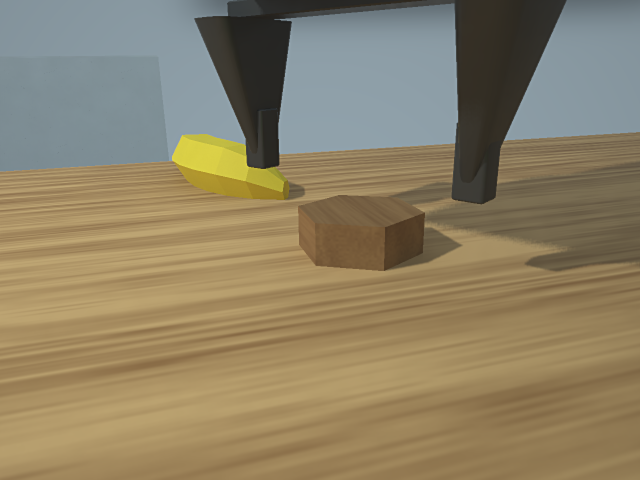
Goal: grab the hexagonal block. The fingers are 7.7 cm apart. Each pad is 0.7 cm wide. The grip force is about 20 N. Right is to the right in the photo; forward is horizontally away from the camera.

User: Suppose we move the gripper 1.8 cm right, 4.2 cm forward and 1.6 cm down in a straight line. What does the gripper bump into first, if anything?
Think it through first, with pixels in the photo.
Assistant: Path of the gripper's tip: (352, 180) to (387, 194)
Height above the table: 2.5 cm to 1.0 cm
Nothing is in the way.
Answer: Nothing
